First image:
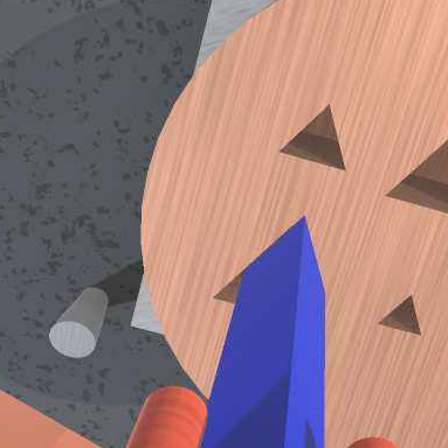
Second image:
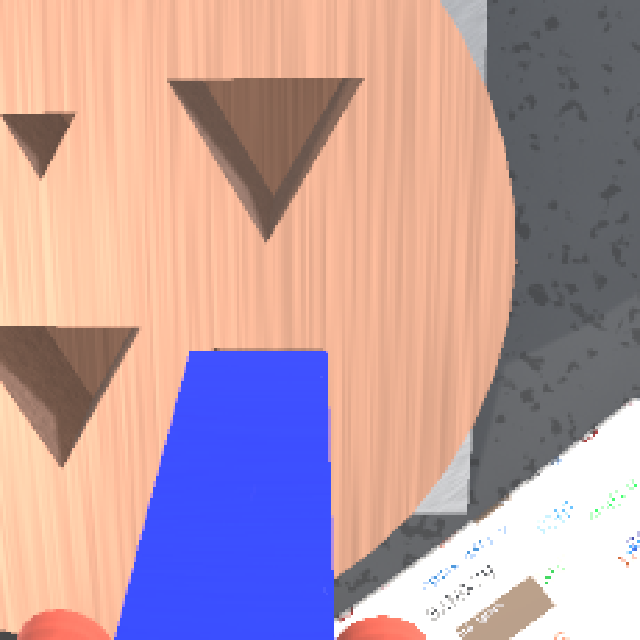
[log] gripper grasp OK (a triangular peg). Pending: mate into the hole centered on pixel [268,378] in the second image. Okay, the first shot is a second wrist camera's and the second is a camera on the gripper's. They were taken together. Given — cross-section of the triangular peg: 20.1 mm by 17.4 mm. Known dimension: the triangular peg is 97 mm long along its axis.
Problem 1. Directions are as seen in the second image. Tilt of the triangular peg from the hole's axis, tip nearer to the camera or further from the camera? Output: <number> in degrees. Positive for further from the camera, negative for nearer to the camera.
0
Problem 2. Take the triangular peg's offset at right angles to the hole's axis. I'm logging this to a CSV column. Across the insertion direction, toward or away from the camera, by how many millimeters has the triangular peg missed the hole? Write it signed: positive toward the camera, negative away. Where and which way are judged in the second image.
18.1
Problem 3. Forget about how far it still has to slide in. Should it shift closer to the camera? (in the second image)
No
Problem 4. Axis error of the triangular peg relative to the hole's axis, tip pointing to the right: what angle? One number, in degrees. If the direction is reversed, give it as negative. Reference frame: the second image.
0
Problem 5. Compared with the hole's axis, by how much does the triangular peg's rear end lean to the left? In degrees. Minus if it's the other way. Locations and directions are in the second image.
0
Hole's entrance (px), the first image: [317, 142]
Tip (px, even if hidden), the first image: [291, 258]
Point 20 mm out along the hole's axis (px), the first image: [317, 159]
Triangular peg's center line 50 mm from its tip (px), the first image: [278, 367]
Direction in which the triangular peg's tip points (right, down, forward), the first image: [0.00, -0.25, 0.97]
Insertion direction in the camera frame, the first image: [0.00, -0.25, 0.97]
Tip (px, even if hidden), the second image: [259, 385]
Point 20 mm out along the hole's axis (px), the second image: [263, 421]
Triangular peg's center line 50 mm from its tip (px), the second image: [240, 561]
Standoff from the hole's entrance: 46.9 mm
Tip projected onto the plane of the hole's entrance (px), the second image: [271, 287]
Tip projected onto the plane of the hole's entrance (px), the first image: [298, 198]
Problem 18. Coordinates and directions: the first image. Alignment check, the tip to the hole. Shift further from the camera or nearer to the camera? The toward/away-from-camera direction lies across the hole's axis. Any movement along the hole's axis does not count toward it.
Nearer
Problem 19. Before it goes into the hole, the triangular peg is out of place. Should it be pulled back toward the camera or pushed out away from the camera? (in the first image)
Pulled back
